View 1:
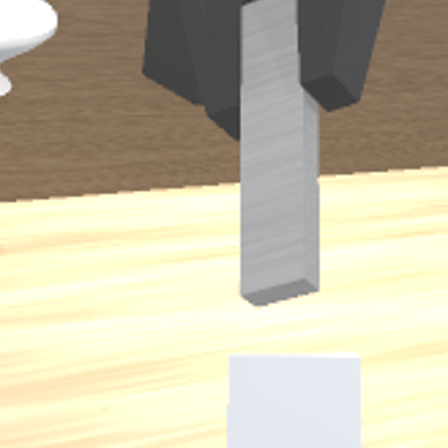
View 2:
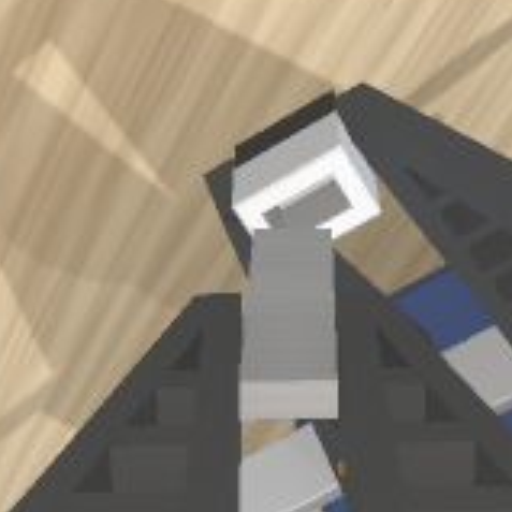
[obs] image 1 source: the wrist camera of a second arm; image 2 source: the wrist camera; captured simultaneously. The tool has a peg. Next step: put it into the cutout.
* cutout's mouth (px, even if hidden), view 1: [294, 368]
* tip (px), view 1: [279, 293]
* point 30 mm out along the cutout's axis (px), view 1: [293, 137]
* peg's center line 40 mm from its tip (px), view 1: [279, 7]
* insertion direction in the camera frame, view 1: [0.00, 0.97, -0.24]
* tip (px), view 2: [292, 244]
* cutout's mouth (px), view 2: [306, 211]
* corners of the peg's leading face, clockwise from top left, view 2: [253, 228], [331, 227], [331, 259], [254, 260]
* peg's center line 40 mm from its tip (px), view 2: [288, 397]
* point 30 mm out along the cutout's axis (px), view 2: [312, 315]
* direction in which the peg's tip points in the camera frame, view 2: [0.02, -0.42, 0.91]
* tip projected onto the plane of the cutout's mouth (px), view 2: [291, 213]
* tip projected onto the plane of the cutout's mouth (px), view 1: [279, 370]
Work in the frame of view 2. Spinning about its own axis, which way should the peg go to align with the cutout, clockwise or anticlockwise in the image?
It should go anticlockwise.
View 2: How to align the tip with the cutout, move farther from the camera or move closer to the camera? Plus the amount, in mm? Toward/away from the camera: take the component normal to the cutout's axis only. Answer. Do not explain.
0 mm
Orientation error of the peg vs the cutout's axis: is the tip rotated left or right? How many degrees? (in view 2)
right, 1 deg
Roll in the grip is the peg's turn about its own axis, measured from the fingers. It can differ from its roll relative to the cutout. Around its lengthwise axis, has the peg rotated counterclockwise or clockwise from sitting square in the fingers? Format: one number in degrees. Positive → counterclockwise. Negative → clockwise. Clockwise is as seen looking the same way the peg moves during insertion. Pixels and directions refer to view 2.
0
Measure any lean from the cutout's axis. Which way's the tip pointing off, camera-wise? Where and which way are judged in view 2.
Away from the camera.
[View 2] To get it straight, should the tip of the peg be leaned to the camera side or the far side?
Lean it 2° to the camera side.
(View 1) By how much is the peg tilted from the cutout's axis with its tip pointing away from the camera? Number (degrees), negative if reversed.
-2
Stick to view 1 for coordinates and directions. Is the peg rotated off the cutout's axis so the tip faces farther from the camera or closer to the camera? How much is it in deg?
closer, 2 deg
